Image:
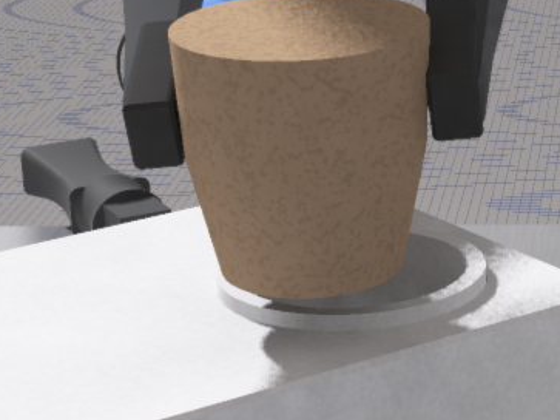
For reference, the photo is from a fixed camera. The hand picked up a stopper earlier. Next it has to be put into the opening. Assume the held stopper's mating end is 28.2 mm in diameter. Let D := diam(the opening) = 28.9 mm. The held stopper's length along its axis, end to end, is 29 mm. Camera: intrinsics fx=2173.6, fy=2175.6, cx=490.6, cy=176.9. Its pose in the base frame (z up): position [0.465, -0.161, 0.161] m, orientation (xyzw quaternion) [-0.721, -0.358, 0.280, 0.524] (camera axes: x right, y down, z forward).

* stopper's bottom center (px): (312, 264)
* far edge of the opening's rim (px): (348, 230)
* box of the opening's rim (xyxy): [236, 230, 467, 308]
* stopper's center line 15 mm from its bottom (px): (306, 143)
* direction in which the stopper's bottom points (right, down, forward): [0.03, 0.94, 0.33]
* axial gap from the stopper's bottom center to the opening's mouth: 5 mm
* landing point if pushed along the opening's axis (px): (314, 302)
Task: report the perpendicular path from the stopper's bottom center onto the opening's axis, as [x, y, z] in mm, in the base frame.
[-7.8, 10.2, 0.0]
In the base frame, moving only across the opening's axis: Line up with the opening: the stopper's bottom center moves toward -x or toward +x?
-x
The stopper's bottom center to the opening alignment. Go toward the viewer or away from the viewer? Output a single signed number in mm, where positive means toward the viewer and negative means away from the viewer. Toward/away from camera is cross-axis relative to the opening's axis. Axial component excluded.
-12
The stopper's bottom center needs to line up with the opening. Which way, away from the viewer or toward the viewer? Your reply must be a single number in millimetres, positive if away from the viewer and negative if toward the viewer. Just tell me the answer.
12
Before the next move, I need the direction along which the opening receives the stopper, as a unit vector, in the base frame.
[0.00, 0.00, -1.00]
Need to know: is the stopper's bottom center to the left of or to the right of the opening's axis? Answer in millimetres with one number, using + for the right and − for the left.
-5
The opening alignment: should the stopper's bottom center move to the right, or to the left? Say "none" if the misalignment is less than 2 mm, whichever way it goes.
right
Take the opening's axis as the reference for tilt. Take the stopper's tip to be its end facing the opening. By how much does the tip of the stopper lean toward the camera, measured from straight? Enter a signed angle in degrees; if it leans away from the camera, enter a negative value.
-2°
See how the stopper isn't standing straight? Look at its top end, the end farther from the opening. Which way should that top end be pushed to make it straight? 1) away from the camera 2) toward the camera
1
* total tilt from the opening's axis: 2 degrees
